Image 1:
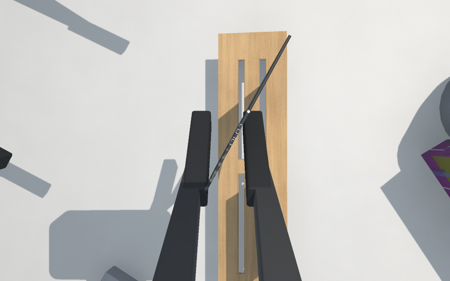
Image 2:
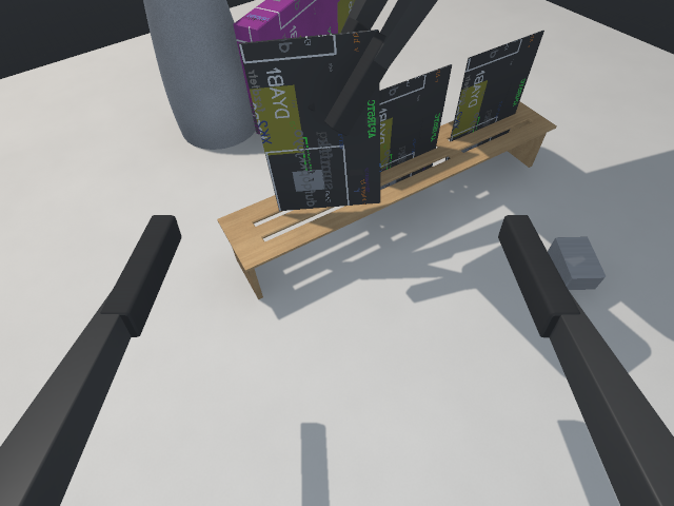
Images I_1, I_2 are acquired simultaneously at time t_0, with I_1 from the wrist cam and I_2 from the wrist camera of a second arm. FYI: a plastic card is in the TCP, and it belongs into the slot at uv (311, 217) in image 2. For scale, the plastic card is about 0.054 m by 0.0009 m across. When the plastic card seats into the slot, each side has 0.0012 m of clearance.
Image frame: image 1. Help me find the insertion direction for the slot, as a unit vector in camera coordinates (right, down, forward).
[0.12, 0.01, 0.99]

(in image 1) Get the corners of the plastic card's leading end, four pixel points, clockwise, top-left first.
[259, 86], [260, 87], [216, 167], [215, 167]

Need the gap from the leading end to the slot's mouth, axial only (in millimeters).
3.9 mm

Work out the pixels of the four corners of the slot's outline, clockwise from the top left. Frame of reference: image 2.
[262, 237], [355, 195], [358, 199], [264, 241]

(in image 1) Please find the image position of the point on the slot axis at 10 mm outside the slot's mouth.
[239, 107]

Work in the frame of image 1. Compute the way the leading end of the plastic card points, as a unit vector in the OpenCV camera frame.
[0.01, 0.01, 1.00]

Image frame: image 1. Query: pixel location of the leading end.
[238, 127]

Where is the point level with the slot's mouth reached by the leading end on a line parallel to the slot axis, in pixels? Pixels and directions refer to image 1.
[238, 127]

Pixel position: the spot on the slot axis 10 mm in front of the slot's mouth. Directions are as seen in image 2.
[310, 204]

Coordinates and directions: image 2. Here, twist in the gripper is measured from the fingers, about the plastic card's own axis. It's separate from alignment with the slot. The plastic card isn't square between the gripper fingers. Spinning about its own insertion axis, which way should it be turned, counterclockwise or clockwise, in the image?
counterclockwise

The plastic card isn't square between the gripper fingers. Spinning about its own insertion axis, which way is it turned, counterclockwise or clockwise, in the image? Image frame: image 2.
clockwise

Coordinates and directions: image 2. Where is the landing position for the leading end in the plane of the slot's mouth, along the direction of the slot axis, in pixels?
[330, 211]

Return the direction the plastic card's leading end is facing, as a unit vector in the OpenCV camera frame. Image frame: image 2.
[0.08, 0.68, 0.73]

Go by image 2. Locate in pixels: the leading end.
[329, 206]

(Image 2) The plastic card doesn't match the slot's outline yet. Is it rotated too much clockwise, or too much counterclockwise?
It's rotated too much clockwise.

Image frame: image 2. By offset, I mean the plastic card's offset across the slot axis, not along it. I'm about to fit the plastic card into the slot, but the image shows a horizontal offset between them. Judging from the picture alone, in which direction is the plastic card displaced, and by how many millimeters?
Right, 9.9 mm.

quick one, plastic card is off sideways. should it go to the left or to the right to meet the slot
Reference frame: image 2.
to the left

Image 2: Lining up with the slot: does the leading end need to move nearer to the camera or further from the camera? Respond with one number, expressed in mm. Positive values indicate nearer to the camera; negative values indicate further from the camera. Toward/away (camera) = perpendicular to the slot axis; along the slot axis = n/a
3.1

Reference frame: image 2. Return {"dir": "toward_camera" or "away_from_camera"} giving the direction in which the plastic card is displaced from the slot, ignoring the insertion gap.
{"dir": "away_from_camera"}

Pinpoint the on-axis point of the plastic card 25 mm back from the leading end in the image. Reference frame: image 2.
[324, 167]

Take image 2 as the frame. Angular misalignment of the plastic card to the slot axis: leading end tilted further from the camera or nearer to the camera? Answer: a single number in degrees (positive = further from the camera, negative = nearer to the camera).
-6

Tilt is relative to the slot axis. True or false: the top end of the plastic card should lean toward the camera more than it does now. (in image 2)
True

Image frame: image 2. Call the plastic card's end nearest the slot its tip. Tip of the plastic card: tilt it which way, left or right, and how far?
3° to the left

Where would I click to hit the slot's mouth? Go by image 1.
[241, 109]
